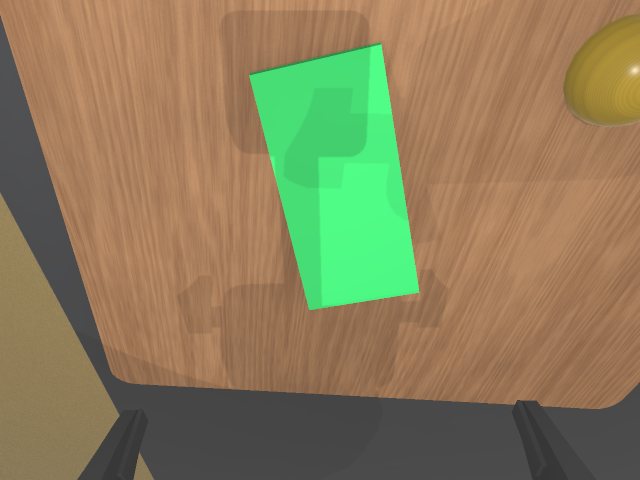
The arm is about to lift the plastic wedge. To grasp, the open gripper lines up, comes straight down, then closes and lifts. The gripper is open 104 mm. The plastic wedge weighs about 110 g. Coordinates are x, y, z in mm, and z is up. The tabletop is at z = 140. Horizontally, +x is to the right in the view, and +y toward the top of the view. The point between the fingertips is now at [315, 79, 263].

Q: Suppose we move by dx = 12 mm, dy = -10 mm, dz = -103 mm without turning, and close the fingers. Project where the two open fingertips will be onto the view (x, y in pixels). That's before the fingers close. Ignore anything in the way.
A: [238, 222] and [456, 216]

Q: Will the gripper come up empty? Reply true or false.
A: false

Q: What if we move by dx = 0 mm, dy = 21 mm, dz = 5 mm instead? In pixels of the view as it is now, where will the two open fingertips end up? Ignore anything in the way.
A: [118, 386] and [542, 376]

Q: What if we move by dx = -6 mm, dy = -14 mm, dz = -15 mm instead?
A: [150, 395] and [467, 387]
